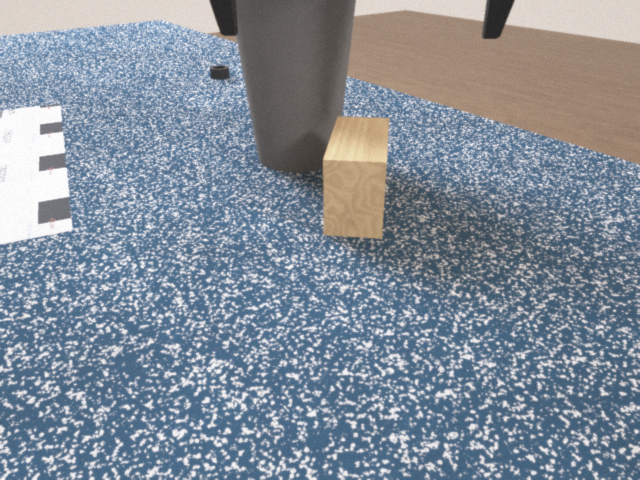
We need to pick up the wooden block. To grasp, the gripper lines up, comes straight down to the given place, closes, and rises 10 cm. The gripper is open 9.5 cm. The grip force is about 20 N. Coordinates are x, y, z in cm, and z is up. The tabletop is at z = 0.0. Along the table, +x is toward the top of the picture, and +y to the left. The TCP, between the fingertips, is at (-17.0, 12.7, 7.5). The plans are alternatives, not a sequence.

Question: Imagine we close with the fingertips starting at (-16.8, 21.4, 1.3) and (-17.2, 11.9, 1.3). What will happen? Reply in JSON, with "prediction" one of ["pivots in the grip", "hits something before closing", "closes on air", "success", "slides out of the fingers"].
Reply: {"prediction": "hits something before closing"}

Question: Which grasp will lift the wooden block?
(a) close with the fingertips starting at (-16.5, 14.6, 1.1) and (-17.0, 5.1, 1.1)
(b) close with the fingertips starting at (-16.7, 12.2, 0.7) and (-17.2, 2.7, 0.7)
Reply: (a)
